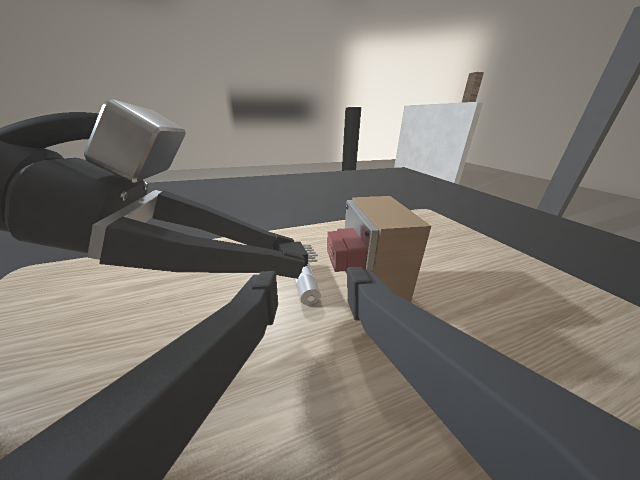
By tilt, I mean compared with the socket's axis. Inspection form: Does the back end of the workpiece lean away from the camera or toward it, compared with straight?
The back end leans 10° toward the camera.
